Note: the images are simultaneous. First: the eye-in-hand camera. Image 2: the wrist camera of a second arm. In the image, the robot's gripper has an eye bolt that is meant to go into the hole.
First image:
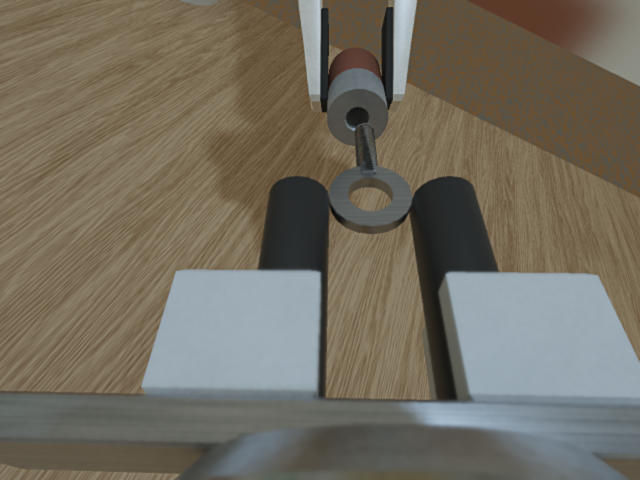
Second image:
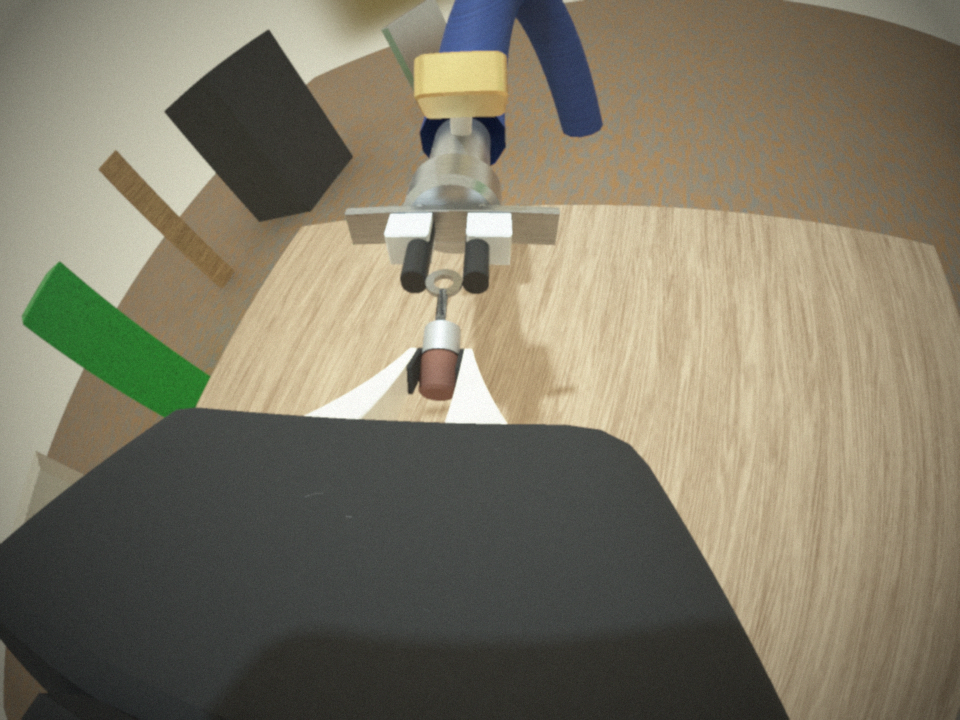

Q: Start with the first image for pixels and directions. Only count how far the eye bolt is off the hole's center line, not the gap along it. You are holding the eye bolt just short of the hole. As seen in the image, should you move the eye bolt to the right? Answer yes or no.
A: No

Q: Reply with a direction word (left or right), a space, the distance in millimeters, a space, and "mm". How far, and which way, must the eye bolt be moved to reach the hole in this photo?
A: left 1.4 mm

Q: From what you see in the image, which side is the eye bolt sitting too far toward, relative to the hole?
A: The right

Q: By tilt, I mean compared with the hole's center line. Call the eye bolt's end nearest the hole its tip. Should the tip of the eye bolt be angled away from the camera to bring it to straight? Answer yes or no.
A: yes

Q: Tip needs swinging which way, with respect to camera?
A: Away from the camera.

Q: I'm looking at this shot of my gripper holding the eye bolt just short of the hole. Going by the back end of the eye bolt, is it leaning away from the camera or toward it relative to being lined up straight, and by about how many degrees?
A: Away from the camera, 9°
